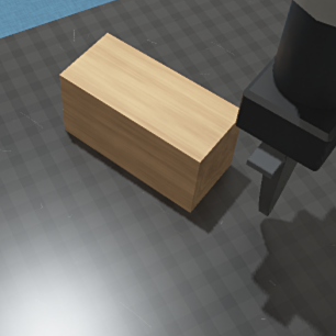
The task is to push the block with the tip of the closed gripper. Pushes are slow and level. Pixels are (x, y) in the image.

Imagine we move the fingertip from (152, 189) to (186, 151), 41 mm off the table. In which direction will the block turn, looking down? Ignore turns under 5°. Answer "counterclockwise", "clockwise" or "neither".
counterclockwise
